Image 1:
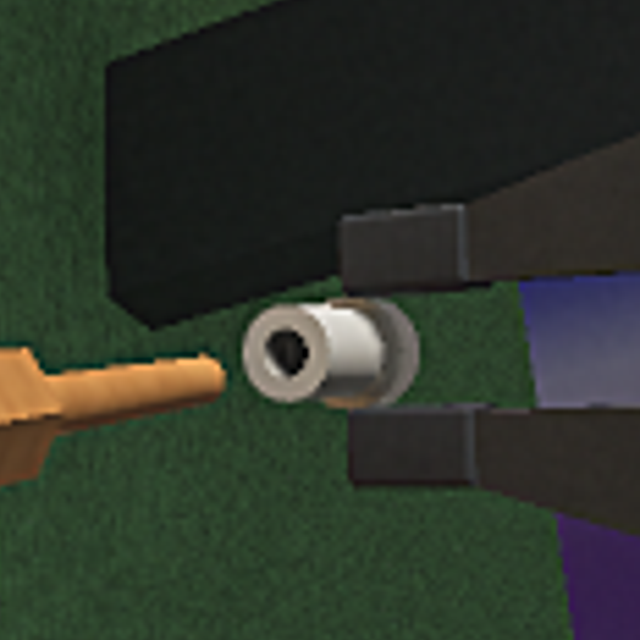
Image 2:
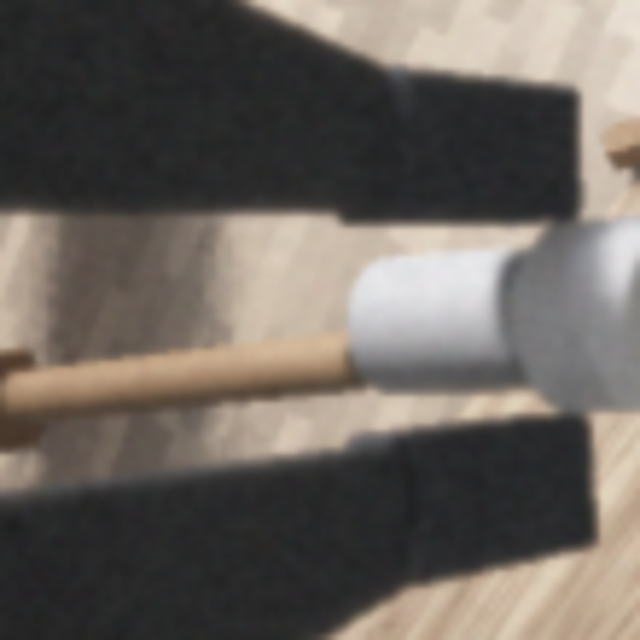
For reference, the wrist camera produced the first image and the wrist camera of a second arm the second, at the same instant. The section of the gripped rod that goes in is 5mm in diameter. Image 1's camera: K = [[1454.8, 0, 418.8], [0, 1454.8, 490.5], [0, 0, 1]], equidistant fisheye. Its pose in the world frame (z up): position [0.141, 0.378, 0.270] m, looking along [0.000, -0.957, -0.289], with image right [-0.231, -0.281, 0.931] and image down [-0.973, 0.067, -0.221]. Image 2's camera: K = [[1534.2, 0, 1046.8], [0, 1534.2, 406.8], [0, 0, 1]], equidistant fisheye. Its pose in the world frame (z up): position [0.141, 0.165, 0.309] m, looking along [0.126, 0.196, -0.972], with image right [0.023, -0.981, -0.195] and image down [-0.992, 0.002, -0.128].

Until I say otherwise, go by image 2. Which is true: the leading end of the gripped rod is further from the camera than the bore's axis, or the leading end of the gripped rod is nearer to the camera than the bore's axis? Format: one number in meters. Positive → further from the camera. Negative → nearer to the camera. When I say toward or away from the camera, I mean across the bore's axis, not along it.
0.0056
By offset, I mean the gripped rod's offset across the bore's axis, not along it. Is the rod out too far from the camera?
Yes
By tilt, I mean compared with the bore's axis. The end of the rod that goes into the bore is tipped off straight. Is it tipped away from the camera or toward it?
away
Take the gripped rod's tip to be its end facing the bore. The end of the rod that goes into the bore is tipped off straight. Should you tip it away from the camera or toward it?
toward
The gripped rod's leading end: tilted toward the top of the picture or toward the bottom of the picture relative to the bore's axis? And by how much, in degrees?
up, 3°
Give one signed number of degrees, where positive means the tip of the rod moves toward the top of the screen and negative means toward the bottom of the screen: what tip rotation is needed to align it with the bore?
-3
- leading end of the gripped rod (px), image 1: (202, 380)
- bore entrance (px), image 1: (285, 353)
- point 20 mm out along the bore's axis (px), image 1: (191, 353)
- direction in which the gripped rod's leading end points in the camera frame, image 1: [0.23, -0.13, 0.96]
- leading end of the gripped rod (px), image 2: (361, 361)
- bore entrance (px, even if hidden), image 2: (393, 327)
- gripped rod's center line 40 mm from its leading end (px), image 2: (28, 398)
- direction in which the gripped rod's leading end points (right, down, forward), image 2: [0.99, -0.07, -0.15]
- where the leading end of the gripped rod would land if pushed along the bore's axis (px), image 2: (440, 358)
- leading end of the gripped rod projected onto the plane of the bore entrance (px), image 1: (241, 379)
